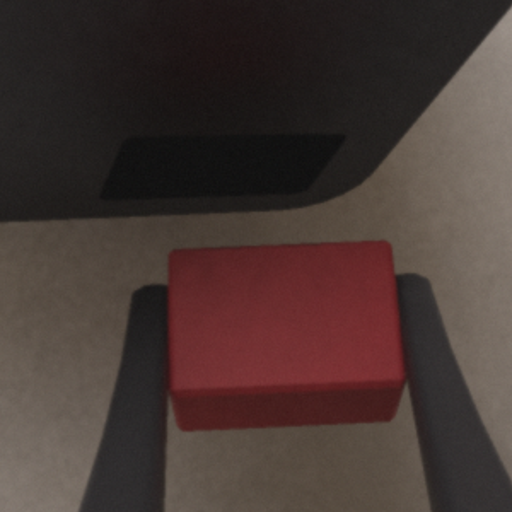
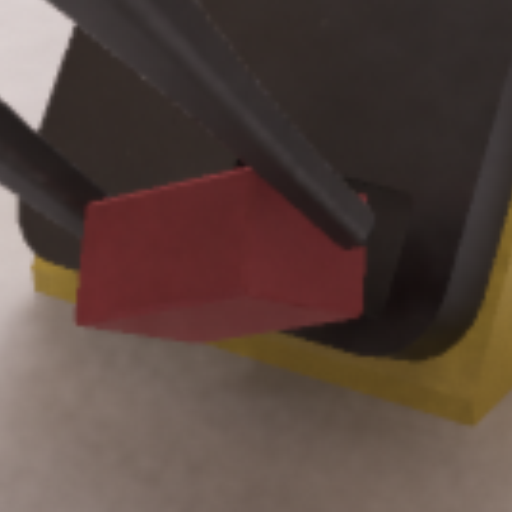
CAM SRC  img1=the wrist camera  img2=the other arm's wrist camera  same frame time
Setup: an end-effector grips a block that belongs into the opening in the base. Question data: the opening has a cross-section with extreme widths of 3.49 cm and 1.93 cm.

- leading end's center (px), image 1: (279, 267)
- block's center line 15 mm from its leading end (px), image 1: (284, 359)
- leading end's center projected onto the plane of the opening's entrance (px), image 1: (260, 184)
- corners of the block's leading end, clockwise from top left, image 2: (209, 234), (366, 201), (361, 312), (201, 339)
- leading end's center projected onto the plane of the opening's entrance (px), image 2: (338, 281)

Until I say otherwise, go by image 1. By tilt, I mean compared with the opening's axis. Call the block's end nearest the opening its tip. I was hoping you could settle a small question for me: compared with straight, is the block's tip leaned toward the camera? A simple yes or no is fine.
No

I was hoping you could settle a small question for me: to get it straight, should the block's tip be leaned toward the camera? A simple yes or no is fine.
Yes

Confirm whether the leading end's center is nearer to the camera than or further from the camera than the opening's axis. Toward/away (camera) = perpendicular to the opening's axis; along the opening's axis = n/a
further

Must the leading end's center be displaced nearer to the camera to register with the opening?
yes
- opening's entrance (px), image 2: (307, 232)
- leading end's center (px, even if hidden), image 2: (282, 271)

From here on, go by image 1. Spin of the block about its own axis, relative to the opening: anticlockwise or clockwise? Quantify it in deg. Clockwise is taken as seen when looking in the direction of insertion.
19° anticlockwise

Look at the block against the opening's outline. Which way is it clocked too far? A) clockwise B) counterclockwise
B

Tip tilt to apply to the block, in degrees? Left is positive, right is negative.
+9°

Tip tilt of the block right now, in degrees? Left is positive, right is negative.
-9°
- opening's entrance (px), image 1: (222, 167)
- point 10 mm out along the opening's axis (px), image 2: (268, 223)
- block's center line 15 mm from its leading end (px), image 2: (204, 255)

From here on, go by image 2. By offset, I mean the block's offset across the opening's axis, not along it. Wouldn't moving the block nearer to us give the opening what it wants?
No

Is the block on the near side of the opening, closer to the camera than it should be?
Yes

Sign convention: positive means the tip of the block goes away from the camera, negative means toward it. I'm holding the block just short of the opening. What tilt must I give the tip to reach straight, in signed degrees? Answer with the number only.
10

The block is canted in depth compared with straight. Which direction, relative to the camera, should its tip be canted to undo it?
Away from the camera
